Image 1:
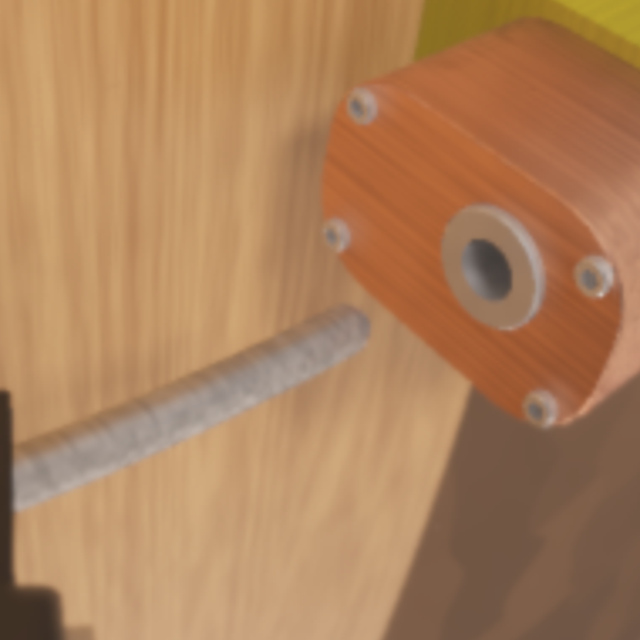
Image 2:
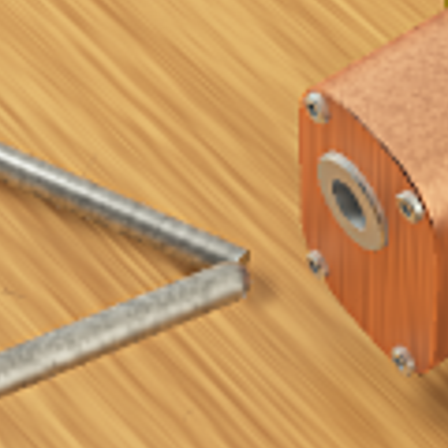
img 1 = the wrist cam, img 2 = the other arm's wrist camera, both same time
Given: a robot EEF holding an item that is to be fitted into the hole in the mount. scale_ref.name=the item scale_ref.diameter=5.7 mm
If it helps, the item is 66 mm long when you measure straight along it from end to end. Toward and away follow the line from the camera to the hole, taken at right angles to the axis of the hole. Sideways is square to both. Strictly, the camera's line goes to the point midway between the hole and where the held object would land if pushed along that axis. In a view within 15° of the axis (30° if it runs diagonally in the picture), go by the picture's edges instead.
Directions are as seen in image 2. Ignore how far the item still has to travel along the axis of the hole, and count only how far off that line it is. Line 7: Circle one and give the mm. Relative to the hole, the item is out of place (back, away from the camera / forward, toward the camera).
Back, away from the camera, 1.8 mm
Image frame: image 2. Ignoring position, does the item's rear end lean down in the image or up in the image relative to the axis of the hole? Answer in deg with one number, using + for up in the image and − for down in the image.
9
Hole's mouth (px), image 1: (486,270)
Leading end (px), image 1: (360,321)
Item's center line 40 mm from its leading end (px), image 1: (39,468)
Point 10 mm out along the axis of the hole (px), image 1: (423,306)
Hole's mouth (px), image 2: (348,204)
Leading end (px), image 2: (248,274)
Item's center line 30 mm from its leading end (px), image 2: (46,356)
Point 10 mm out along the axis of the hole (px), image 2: (290,240)
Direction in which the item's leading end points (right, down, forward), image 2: [0.85, -0.28, 0.44]
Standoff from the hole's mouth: 17.1 mm
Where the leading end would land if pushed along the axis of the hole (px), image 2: (348,212)
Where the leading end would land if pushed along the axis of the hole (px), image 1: (474,260)
